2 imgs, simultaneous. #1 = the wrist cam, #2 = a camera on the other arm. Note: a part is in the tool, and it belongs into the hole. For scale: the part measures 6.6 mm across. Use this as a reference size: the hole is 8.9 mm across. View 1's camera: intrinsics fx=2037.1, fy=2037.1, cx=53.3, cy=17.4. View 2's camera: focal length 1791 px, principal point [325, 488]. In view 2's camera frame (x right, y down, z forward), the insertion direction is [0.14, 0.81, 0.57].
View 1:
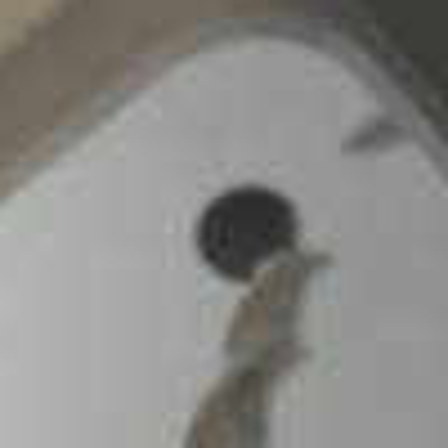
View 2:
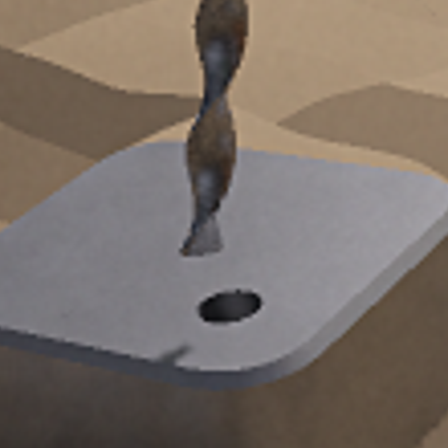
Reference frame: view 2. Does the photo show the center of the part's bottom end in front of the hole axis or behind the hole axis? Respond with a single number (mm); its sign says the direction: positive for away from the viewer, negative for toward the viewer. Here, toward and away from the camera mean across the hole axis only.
-2.4
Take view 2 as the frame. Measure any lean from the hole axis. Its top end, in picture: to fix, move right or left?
left
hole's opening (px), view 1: [249, 234]
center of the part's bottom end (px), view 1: [296, 266]
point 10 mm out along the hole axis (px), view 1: [262, 289]
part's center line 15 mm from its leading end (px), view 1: [268, 350]
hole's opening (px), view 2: [229, 306]
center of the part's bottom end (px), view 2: [201, 250]
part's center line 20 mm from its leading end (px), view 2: [214, 104]
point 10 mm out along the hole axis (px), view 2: [216, 240]
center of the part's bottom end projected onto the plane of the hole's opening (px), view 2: [215, 318]
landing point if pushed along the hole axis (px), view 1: [280, 211]
